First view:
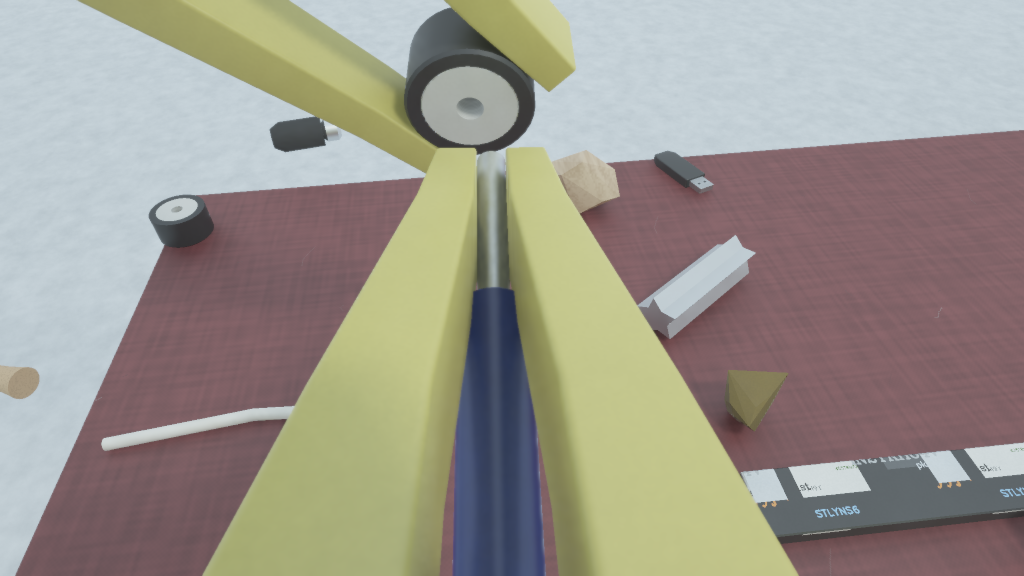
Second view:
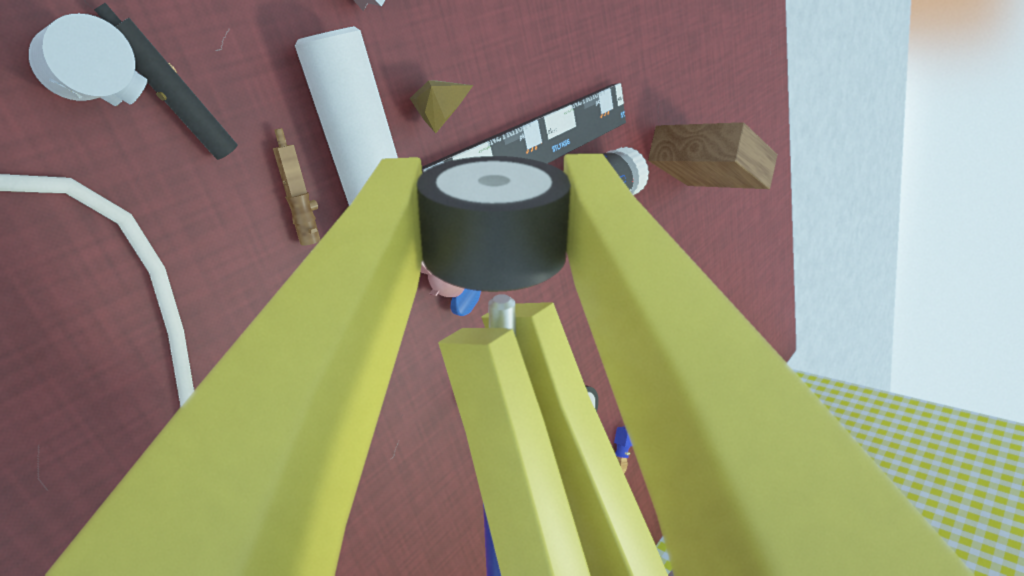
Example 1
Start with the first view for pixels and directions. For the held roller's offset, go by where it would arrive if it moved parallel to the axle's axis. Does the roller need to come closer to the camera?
No.

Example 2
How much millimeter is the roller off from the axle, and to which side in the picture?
5.2 mm to the left

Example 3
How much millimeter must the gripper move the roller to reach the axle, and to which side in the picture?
5.2 mm to the right

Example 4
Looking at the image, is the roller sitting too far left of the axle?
Yes
